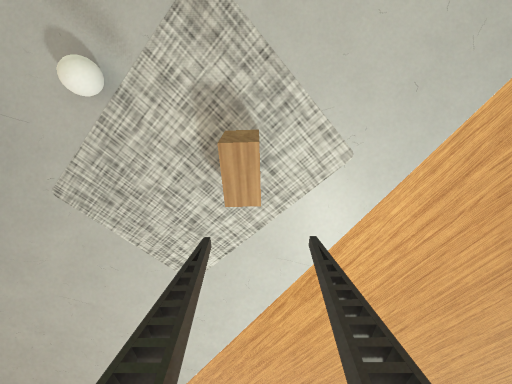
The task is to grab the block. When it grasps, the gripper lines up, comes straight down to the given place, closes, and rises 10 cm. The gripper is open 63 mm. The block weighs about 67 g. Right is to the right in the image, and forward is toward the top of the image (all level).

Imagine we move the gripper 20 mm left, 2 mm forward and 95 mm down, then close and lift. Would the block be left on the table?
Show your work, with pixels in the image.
Open fingertips: (209, 177) and (270, 176)
Their height above the table: 28 mm
Way in: clear.
The fingers overlap it by 21 mm from their tips.
Width at the pads: 35 mm
Once gripped, the pads press on it head-on.
Weight: about 67 g
Center of mass: (242, 167), 10 mm horizontally from the middle of where it's gripped
The pads can hold that.
Answer: No

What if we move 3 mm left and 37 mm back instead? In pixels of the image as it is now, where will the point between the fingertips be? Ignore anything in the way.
(255, 281)

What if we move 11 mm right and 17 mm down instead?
(275, 224)
